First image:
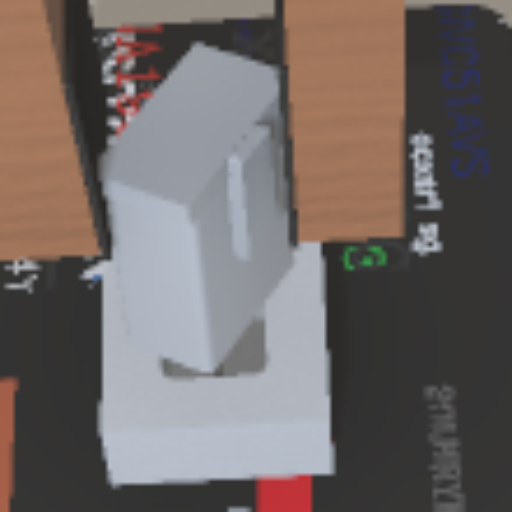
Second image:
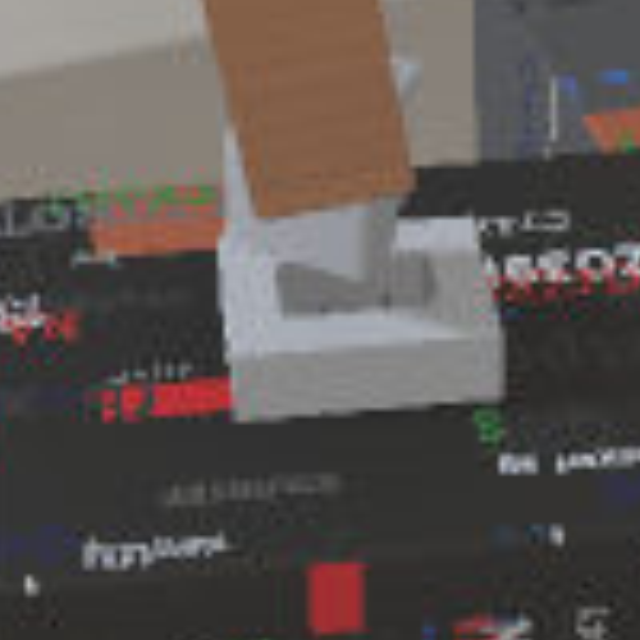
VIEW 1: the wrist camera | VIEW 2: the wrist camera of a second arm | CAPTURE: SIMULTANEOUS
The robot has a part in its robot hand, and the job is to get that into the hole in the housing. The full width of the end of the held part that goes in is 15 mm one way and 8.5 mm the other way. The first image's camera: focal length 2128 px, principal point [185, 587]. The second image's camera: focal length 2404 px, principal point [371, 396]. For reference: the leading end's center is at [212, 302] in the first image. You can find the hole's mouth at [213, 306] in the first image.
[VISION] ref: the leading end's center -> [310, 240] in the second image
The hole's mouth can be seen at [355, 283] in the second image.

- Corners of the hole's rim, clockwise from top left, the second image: [273, 263], [427, 250], [440, 305], [281, 319]
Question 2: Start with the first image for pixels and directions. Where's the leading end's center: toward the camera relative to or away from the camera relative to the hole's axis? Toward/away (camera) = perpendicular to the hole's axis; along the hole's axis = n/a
Toward
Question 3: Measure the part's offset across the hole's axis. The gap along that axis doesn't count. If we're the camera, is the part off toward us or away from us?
toward us
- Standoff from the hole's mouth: 6.0 mm
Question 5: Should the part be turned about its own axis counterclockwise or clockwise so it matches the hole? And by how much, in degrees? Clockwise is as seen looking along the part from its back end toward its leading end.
Counterclockwise, 30.6°
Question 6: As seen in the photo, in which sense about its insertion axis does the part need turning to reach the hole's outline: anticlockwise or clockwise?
anticlockwise
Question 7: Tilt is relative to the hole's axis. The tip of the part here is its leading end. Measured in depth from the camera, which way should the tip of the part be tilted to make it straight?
Away from the camera
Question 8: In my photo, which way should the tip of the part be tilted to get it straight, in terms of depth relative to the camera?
Away from the camera
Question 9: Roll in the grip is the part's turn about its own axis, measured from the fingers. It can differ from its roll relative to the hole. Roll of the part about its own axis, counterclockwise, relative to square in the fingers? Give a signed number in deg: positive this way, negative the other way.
-30.6
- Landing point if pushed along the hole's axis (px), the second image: [312, 289]
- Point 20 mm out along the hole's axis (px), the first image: [194, 151]
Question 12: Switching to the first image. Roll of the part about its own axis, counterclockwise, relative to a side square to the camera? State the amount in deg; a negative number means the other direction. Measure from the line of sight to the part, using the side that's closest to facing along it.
-34.9
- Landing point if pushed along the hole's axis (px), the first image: [217, 345]
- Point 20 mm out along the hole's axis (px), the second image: [351, 114]
